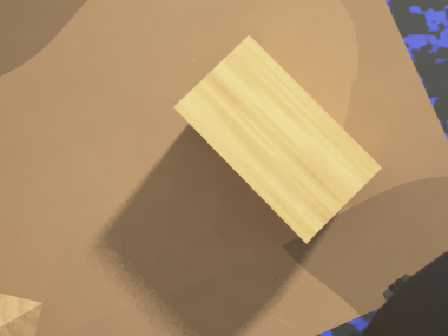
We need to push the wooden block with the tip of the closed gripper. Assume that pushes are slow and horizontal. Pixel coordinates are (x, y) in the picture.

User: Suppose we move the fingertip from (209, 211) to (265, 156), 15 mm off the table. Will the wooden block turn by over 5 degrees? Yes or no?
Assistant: No
